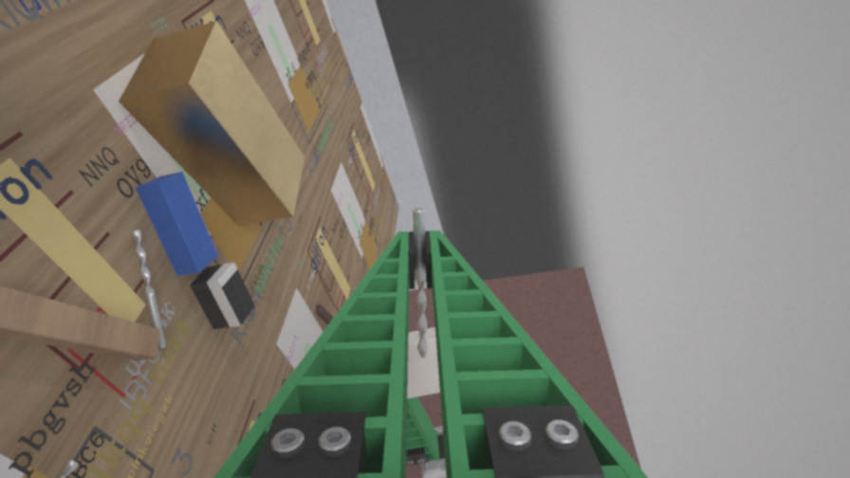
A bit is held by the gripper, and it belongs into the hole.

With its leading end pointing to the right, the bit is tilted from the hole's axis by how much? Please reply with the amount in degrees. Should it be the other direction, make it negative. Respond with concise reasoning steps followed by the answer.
Leading end at (422, 355)
50 mm back along its center line: (419, 247)
If it were straight, that would be at (395, 244)
The difference has a component of 22.2 px to the right
At about 2.48 px/mm, that's 22.2 / 2.48 = 9.0 mm
Its rear end leans asin(9.0 / 50) = 10° that way, so its leading end points to the left
Answer: -10
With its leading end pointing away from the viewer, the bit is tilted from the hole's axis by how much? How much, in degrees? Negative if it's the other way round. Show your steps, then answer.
If it were straight, the bit would be seen about 67° from end-on
It's seen about 56° from end-on
Its rear end leans 67 - 56 = 11° toward the viewer, so its leading end points away from the viewer
Answer: 11
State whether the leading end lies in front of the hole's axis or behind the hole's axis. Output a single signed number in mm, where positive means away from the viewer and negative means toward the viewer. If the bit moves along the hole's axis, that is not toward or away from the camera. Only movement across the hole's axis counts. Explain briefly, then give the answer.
Leading end at (422, 355), hole at (419, 334)
Gap along the axis ≈ 2.5 mm
Pushed straight in, it lands at (423, 360)
Its miss has a component of 26.3 px toward the viewer
Scale that way ≈ 0.81 px/mm
Offset = 26.3 / 0.81 = 32.5 mm
Answer: -32.5
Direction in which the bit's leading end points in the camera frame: [0.02, 0.93, 0.36]
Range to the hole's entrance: 24.3 cm
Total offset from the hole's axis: 32.3 mm
